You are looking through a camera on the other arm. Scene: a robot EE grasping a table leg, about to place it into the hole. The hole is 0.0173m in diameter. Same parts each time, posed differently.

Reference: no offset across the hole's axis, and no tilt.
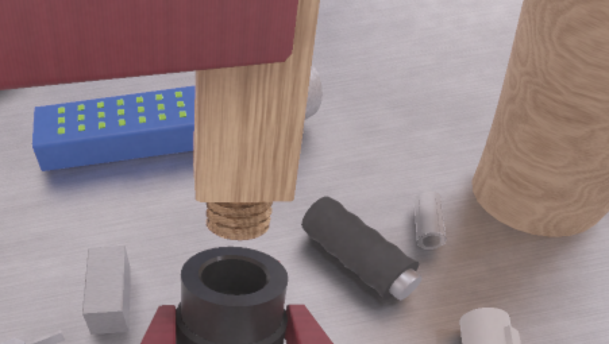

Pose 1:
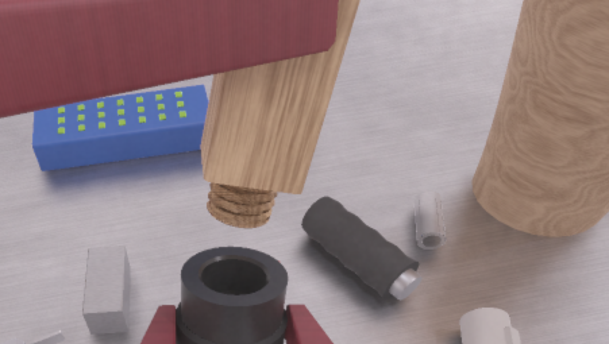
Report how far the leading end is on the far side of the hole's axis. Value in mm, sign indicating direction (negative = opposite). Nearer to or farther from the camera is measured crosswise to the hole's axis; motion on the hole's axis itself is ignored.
-0.2
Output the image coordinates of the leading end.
[237, 213]

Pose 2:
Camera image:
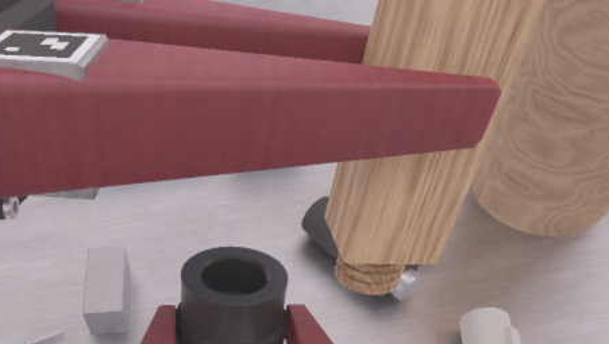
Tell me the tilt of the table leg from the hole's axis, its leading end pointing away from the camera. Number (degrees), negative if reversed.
2
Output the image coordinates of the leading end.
[365, 276]

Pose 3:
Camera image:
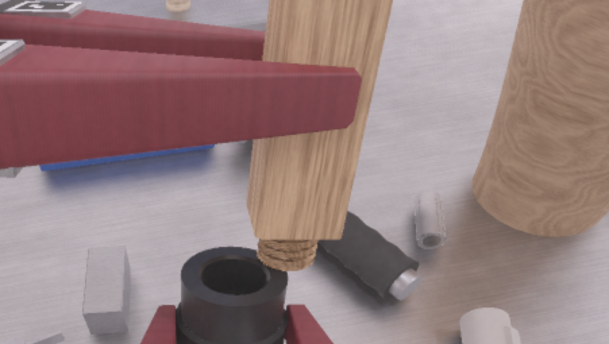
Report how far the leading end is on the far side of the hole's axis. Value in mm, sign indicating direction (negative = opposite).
10.1
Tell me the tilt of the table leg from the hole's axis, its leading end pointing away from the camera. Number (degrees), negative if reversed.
-1
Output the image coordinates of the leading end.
[285, 257]

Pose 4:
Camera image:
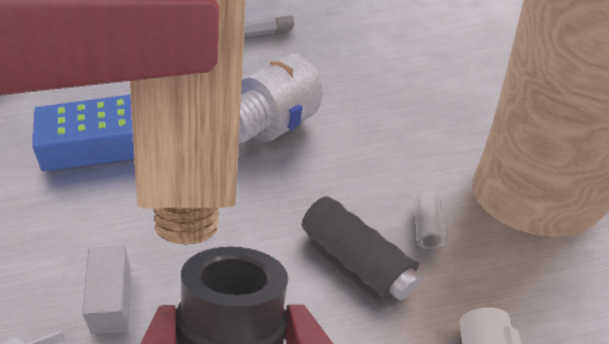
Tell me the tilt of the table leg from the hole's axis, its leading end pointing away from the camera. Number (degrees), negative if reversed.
2
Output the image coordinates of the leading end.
[186, 228]

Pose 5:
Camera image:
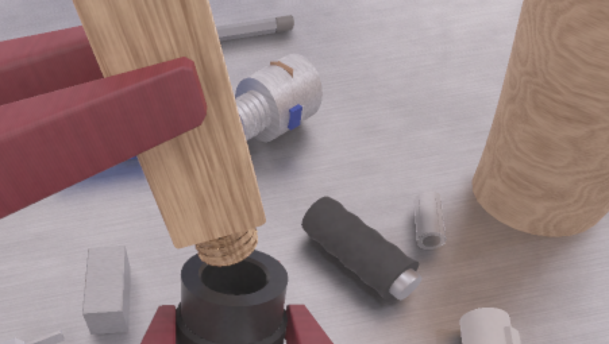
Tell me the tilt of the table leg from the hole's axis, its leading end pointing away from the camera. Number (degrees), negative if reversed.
10
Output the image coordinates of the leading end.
[228, 246]

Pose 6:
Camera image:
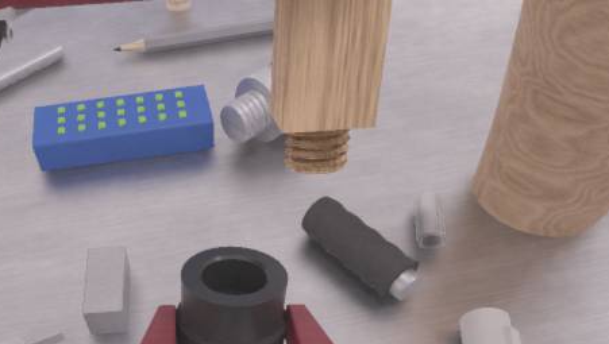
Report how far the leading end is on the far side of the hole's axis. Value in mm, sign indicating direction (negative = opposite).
19.3
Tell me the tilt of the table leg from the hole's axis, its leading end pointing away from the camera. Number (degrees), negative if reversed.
-3
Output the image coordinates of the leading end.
[315, 164]

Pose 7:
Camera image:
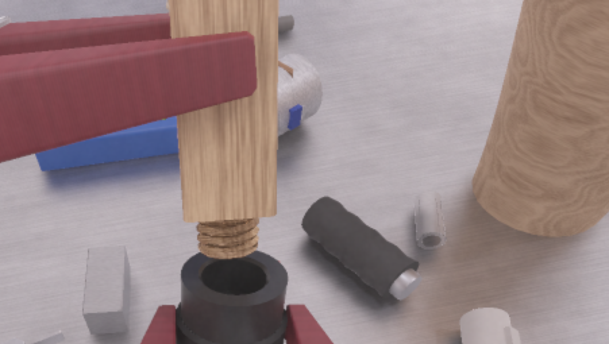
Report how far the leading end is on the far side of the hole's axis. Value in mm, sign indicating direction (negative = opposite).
2.0
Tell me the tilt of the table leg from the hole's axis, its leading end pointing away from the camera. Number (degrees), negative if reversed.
-7
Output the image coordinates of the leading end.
[228, 247]
